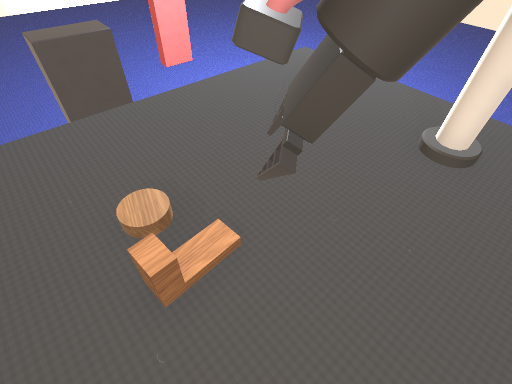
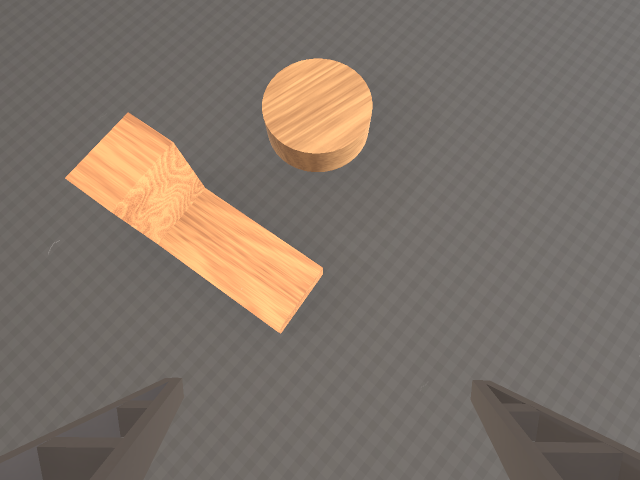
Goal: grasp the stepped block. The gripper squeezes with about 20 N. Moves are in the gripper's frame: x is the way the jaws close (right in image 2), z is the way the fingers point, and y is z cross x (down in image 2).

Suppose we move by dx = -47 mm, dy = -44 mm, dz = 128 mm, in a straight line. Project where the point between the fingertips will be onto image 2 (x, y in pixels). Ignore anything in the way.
(233, 161)

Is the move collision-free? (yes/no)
no
